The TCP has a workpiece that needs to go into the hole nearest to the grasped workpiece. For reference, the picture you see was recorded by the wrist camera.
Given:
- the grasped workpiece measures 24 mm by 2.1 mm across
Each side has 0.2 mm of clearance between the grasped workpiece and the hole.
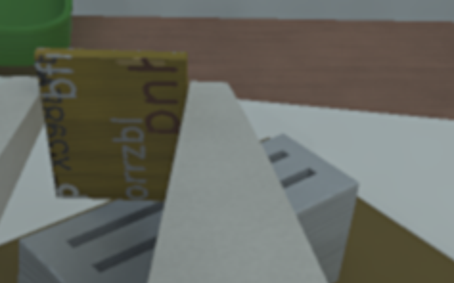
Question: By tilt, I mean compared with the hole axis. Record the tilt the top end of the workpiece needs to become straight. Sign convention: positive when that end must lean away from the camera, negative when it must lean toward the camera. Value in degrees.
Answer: 9°

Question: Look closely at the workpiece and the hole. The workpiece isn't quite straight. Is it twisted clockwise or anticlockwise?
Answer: clockwise

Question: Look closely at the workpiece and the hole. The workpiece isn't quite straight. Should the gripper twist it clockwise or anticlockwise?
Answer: anticlockwise

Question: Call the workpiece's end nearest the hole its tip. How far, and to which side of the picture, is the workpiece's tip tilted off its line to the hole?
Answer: 7° to the right

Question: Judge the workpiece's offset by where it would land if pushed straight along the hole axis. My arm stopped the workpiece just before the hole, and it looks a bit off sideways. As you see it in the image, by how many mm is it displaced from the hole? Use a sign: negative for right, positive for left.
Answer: +0.7 mm
